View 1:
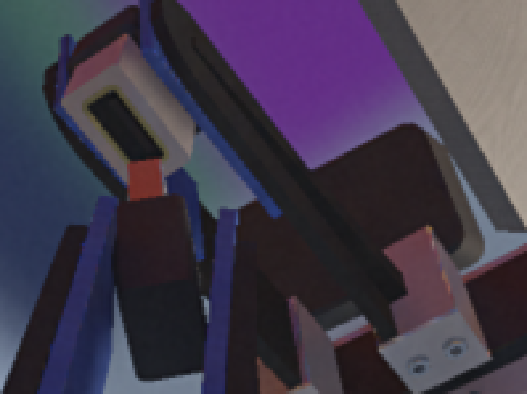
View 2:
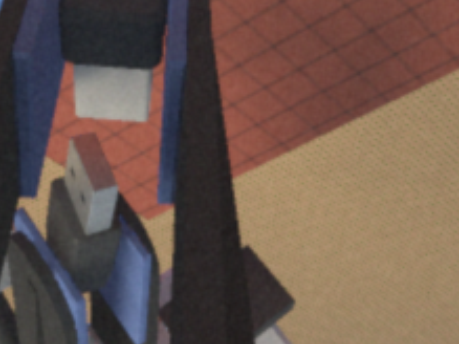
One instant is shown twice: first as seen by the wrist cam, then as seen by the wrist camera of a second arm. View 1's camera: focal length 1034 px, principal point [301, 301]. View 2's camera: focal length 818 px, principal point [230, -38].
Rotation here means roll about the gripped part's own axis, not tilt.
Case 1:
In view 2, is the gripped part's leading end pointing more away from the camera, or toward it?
Toward
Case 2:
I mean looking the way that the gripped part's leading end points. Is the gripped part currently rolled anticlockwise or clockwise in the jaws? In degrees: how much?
13 deg anticlockwise
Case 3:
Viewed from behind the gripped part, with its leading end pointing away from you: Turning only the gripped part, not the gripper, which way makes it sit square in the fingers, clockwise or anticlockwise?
Clockwise
